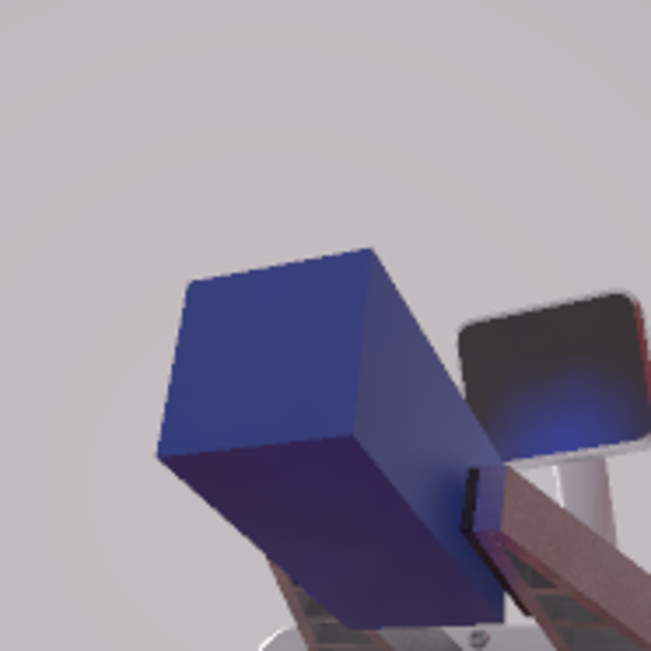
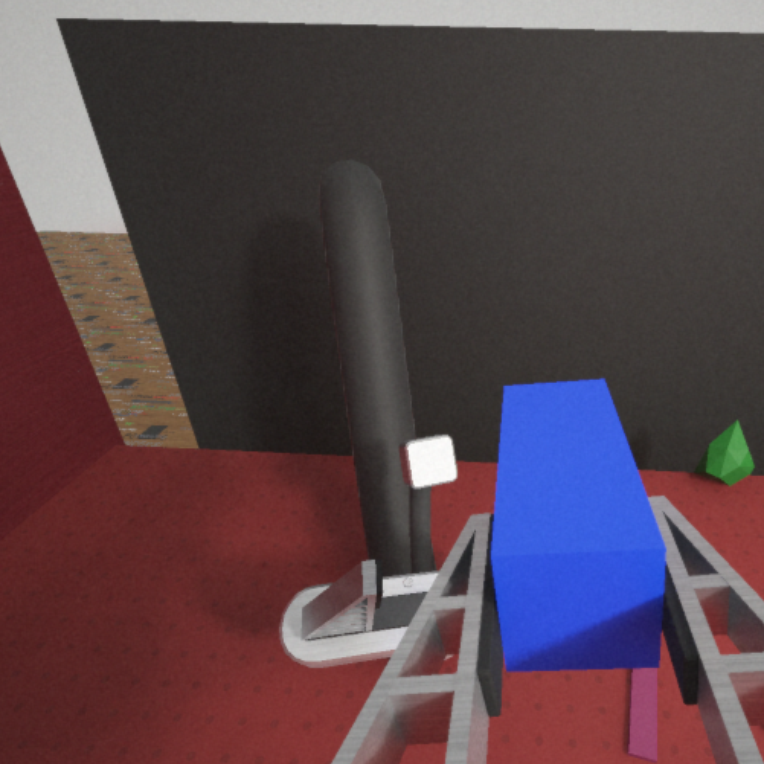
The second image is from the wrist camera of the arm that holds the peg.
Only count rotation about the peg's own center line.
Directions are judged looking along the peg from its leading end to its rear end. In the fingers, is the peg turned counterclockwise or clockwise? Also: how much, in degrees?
Counterclockwise, 3°

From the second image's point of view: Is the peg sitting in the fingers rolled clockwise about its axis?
Yes

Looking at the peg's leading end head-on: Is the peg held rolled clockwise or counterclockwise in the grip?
Counterclockwise

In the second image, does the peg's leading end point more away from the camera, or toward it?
Away
